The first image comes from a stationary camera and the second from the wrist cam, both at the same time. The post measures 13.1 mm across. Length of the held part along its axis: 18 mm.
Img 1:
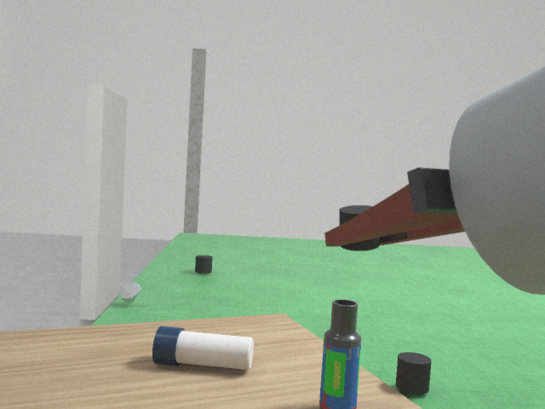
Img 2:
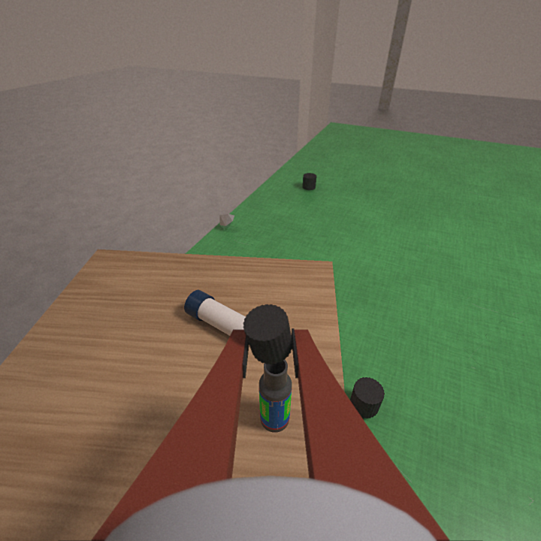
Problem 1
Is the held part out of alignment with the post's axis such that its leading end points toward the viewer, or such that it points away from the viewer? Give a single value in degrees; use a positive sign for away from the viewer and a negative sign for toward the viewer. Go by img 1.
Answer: 8.9

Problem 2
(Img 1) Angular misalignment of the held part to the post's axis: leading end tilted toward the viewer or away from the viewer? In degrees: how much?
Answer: Away, 8.9°

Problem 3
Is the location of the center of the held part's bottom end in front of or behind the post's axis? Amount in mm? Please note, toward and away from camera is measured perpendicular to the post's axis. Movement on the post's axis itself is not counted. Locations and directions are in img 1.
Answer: In front, 10.1 mm

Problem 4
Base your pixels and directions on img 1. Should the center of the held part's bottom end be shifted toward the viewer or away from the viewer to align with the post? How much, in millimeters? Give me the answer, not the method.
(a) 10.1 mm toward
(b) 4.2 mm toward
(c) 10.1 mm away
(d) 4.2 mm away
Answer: c

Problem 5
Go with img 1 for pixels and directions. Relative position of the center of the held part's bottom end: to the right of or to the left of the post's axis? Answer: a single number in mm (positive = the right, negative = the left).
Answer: 5.1

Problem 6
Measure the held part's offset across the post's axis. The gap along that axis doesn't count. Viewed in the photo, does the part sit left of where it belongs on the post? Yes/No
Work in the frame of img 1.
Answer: No

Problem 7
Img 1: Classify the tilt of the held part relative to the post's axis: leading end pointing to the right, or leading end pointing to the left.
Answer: Right
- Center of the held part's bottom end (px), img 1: (359,245)
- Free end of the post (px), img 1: (345,302)
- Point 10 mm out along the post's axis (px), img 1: (346,283)
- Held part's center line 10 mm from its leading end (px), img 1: (359,225)
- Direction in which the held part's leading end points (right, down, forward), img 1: [0.05, 0.98, 0.20]
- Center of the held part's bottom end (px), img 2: (272,345)
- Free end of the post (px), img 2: (275,365)
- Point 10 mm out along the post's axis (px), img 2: (275,354)
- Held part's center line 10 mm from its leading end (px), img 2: (268,332)
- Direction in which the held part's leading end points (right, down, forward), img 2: [0.16, 0.72, 0.68]
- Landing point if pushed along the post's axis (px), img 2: (271,384)
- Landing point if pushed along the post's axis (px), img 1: (355,308)

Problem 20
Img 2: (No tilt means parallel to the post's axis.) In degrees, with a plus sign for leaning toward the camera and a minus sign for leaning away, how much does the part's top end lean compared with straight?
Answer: +4.4°

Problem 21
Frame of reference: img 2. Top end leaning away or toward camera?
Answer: toward

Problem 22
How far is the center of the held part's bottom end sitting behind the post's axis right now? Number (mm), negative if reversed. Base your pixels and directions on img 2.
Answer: -11.1
